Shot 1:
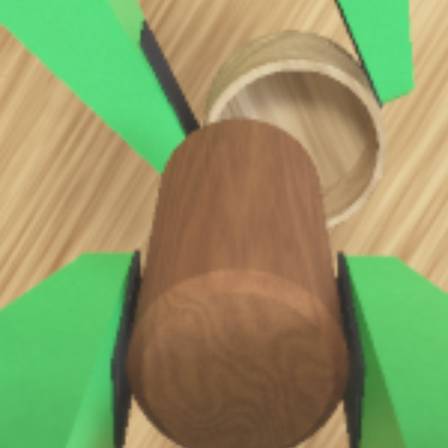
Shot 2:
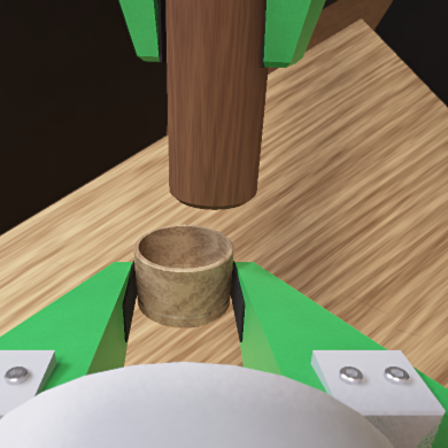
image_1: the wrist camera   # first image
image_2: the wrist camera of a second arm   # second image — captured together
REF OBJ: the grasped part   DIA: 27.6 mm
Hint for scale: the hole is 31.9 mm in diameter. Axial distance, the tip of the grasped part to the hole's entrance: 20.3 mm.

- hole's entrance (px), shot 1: [294, 151]
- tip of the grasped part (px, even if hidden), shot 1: [239, 190]
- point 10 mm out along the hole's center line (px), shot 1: [296, 170]
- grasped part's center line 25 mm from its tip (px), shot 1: [239, 251]
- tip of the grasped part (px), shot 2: [212, 195]
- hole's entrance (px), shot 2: [183, 245]
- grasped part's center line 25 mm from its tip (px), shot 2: [215, 113]
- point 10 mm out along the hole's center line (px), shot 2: [183, 219]
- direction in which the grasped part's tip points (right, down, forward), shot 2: [0.00, 0.85, 0.53]
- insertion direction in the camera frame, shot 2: [0.00, 0.85, 0.53]
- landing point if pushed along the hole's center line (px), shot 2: [210, 251]
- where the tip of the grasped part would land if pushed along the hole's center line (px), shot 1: [240, 151]
